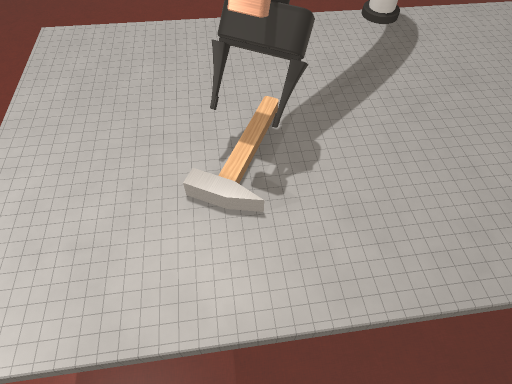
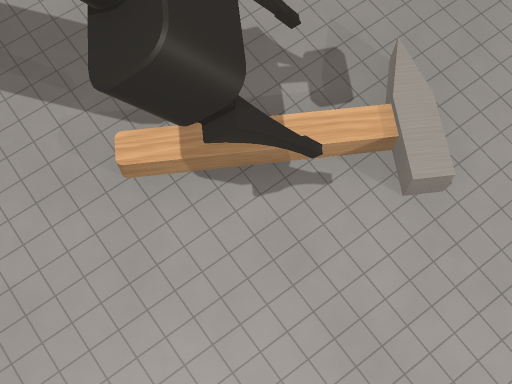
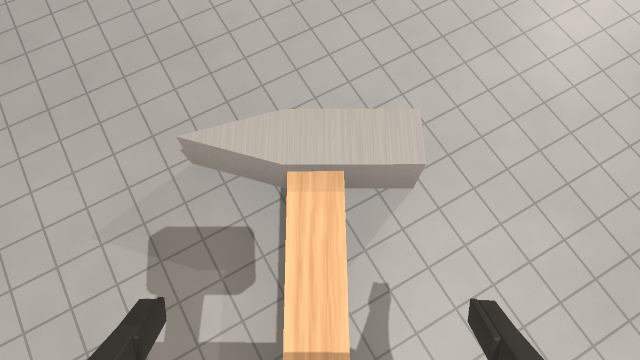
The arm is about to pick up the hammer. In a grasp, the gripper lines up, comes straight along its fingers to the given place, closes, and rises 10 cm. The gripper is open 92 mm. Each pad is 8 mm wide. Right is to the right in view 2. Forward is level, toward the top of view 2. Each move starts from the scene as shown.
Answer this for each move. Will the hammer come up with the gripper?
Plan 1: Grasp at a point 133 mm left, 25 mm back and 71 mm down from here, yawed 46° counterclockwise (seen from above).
No.
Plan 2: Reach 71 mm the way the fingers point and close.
No.
